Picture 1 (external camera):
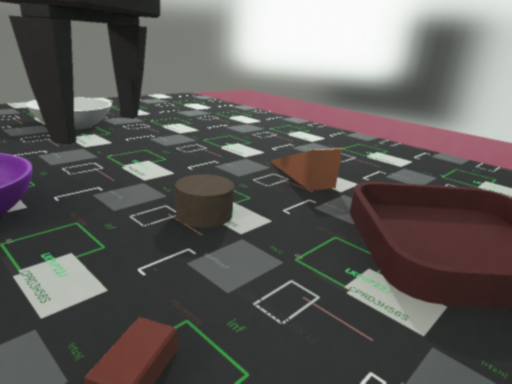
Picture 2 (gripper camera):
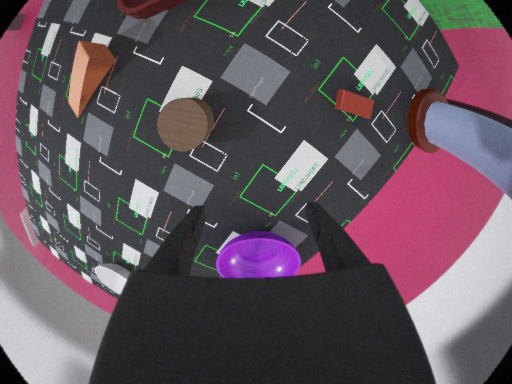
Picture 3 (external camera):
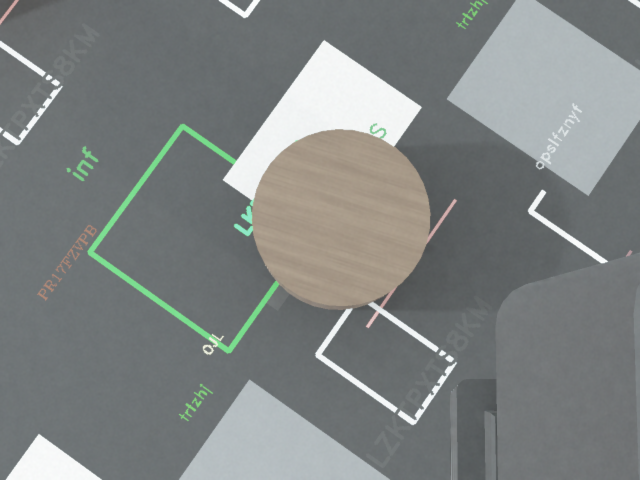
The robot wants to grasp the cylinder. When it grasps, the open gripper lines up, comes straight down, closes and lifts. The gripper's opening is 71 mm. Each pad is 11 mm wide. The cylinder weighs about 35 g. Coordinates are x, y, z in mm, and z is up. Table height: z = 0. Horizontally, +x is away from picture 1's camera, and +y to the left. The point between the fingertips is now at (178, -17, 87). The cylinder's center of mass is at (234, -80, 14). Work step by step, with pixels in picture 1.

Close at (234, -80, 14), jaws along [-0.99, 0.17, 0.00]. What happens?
Open fingertips: (191, 217) and (215, 186)
Their height above the table: 14 mm
Way in: clear.
The fingers overlap it by 15 mm from their tips.
Width at the pads: 49 mm
Once gripped, the pads press on it head-on.
Weight: about 35 g
Center of mass: (204, 199), 1 mm horizontally from the middle of where it's gripped
The pads can hold that.
Answer: It's held firmly, and lifts cleanly.
